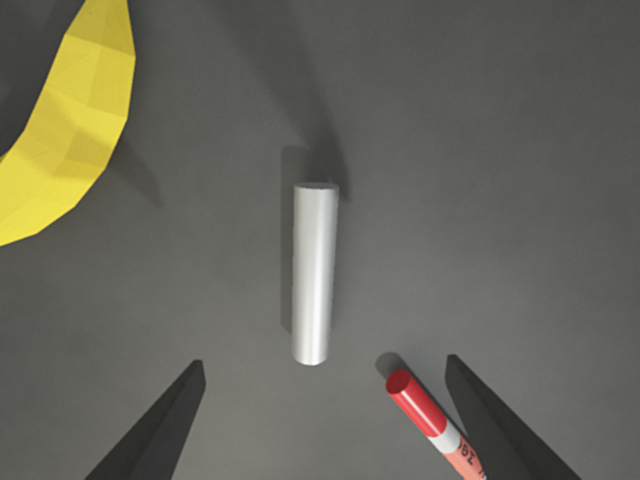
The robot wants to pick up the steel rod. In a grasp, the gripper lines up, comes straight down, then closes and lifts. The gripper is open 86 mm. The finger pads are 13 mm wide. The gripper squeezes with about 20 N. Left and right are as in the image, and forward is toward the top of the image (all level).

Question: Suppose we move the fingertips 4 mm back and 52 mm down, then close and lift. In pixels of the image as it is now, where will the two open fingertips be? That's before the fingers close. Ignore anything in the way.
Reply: (240, 306) and (408, 302)

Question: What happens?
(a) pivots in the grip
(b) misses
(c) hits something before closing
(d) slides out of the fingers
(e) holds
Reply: e

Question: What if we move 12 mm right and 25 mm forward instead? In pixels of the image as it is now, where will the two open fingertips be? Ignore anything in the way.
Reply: (230, 310) and (490, 305)

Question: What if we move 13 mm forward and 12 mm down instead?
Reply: (211, 321) and (437, 316)

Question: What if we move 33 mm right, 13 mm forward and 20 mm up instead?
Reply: (290, 386) and (592, 380)

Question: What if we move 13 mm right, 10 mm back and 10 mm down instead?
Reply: (249, 373) and (466, 369)

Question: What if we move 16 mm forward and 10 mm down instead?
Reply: (208, 318) and (441, 313)
